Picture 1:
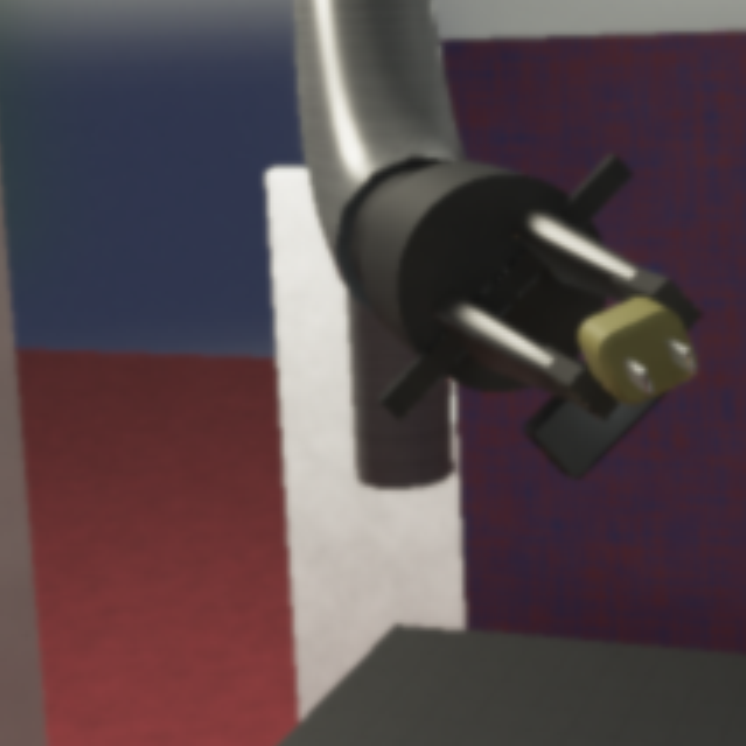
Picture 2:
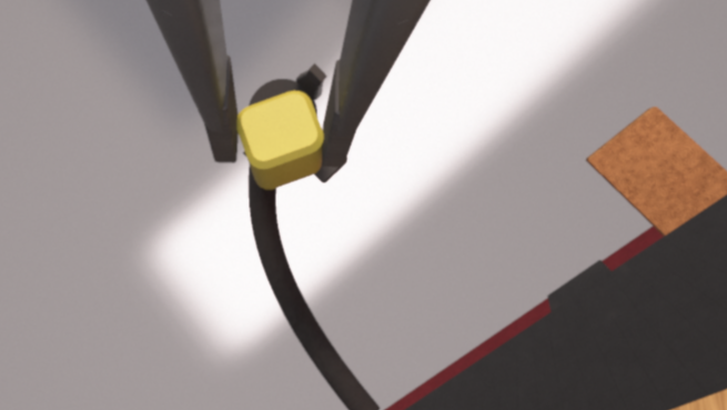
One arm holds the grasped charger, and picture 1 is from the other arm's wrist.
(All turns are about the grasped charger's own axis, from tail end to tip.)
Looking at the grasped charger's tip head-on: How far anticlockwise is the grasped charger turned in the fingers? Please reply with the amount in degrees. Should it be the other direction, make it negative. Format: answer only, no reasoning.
-21

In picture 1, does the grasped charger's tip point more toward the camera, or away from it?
Toward
